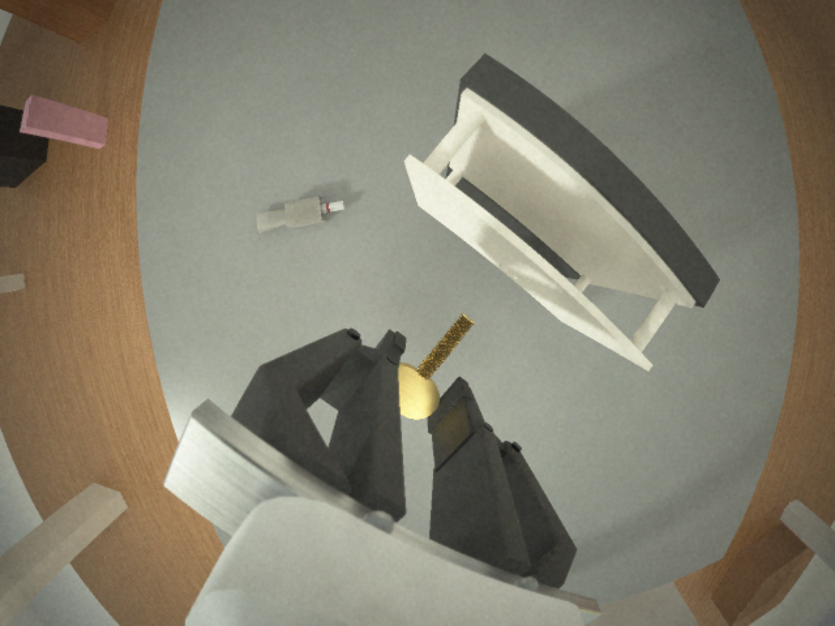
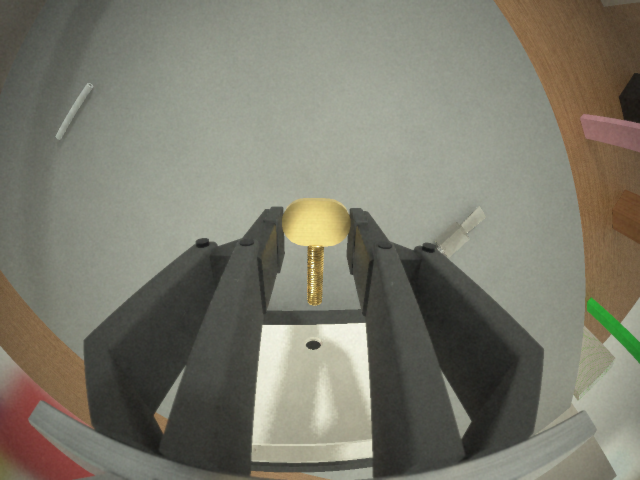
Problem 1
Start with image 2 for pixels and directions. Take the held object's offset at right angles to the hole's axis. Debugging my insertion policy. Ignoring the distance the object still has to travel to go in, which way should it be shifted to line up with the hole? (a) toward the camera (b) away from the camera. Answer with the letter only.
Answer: a
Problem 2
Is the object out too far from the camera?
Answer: Yes
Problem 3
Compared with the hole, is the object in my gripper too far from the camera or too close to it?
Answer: It's too far from the camera.
